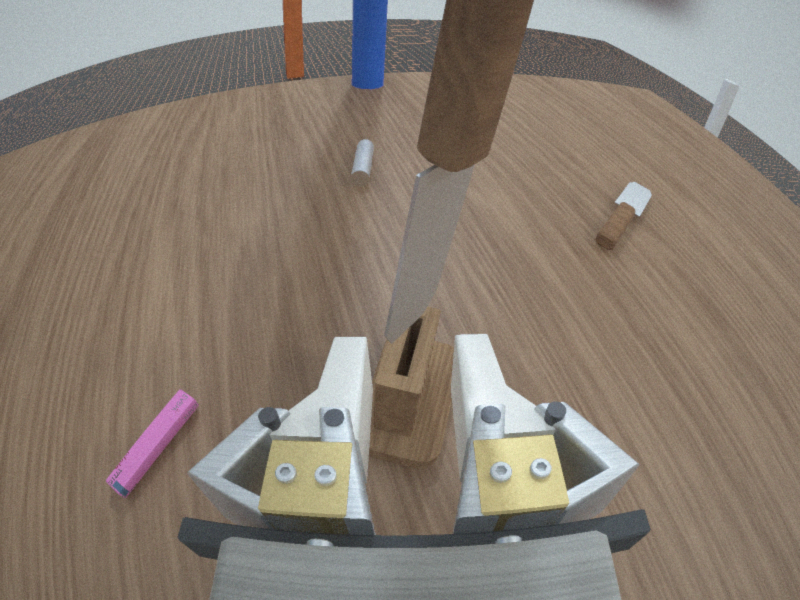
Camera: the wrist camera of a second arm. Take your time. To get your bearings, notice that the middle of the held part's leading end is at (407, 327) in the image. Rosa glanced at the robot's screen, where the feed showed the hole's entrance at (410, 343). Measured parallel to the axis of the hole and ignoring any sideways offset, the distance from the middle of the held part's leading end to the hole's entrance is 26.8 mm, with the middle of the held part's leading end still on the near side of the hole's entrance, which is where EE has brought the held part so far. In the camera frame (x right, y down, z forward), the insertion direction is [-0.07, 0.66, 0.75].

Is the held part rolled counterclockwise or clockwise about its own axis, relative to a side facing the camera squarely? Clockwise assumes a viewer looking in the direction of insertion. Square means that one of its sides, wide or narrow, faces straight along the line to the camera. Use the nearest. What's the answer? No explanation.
clockwise
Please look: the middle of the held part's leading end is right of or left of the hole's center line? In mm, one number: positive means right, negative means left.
-2
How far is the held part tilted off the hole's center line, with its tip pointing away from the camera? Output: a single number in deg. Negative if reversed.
0
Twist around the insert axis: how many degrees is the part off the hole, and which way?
24°, clockwise
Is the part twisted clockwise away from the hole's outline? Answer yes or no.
Yes
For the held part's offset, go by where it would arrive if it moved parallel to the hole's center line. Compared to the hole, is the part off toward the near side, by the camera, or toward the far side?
Toward the near side, 13 mm.
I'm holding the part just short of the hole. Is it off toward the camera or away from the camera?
It's off toward the camera.
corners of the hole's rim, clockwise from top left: (412, 315), (423, 317), (407, 375), (395, 372)
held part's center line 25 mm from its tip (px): (421, 273)
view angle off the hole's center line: 36 deg
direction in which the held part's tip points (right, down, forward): [-0.14, 0.65, 0.75]
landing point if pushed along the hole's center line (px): (401, 371)
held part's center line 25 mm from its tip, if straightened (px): (414, 271)
